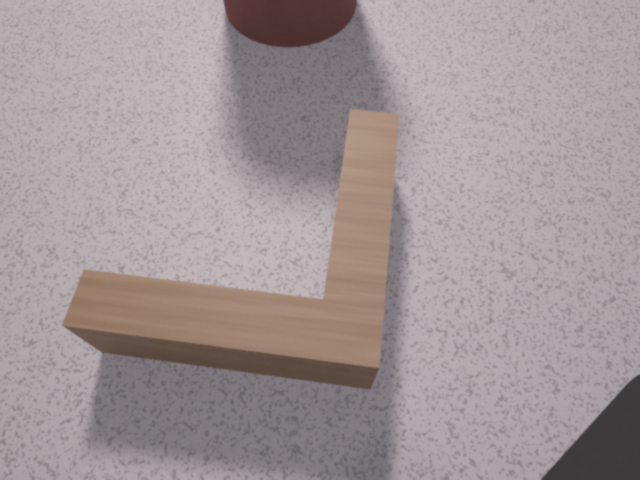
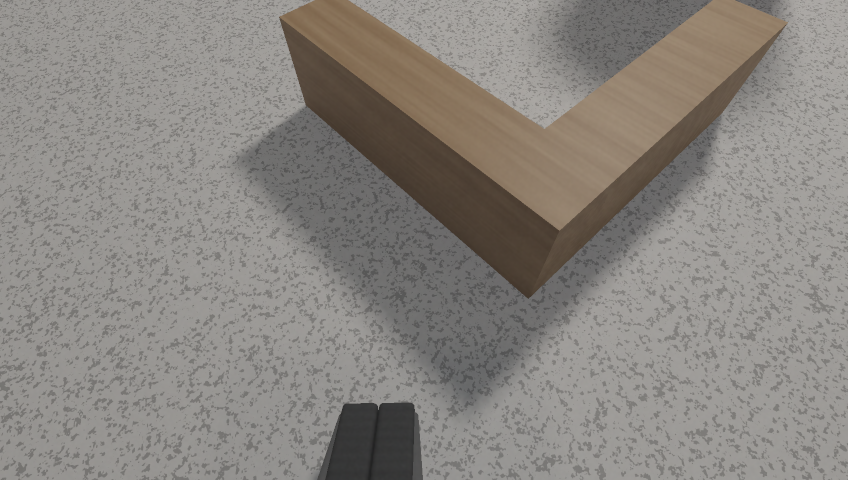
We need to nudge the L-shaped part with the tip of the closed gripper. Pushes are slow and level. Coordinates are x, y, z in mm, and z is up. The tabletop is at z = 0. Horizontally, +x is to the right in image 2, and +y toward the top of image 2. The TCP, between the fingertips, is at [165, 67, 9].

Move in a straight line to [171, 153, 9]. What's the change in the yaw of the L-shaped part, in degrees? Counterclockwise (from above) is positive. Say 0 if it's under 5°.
-19

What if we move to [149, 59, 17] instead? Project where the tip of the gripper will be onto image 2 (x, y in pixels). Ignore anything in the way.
[282, 455]
